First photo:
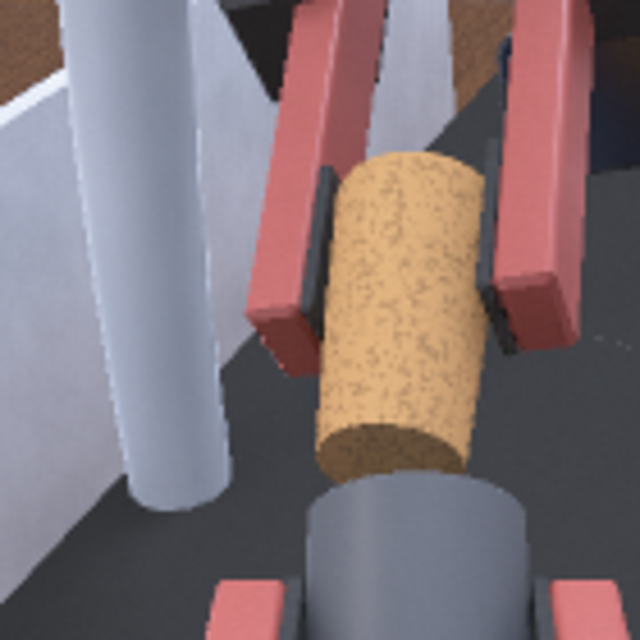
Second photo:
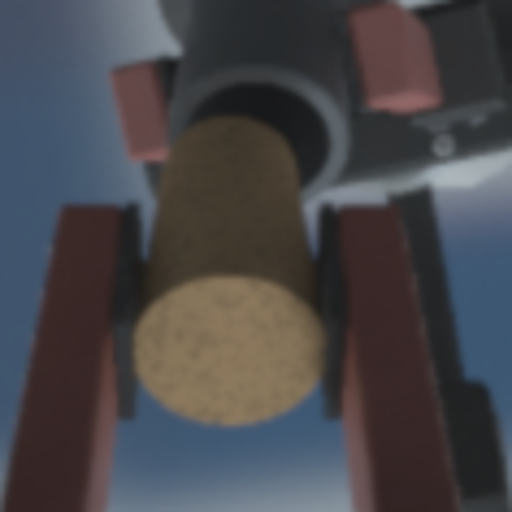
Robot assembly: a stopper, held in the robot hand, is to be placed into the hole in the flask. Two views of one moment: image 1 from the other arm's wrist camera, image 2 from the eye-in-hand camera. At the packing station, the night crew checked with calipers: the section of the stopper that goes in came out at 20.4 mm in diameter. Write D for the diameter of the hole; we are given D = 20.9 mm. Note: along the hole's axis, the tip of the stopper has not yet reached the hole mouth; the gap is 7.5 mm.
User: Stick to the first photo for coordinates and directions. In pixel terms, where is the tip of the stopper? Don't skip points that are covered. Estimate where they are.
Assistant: (390, 463)
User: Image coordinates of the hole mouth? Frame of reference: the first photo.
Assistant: (417, 518)
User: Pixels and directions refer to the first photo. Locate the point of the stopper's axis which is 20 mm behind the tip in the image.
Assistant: (406, 324)
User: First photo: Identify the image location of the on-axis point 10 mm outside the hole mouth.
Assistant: (417, 440)
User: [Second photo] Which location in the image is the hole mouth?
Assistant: (257, 144)
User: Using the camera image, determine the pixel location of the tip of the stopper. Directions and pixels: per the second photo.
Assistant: (229, 175)
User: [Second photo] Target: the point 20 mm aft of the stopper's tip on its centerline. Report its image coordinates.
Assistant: (229, 261)
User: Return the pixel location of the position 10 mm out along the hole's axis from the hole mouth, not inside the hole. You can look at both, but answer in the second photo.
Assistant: (253, 187)
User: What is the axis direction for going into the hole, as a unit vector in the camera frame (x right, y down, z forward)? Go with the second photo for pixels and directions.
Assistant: [0.05, -0.67, 0.74]
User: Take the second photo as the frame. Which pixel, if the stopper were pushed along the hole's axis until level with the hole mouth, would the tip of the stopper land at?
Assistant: (233, 142)
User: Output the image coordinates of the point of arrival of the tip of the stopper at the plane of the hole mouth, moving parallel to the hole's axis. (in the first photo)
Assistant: (390, 522)
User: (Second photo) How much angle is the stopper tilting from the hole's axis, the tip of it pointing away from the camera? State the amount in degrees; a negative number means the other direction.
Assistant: 5
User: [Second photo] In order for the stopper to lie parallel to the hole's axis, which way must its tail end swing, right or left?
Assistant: Left
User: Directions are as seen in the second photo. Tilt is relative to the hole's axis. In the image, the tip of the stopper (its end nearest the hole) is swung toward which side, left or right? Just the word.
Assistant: left
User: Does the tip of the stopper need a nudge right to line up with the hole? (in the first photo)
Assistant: Yes
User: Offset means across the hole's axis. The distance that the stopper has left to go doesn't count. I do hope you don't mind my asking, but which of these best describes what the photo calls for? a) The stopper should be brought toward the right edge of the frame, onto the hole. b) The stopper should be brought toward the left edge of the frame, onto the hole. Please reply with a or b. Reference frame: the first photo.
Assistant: a
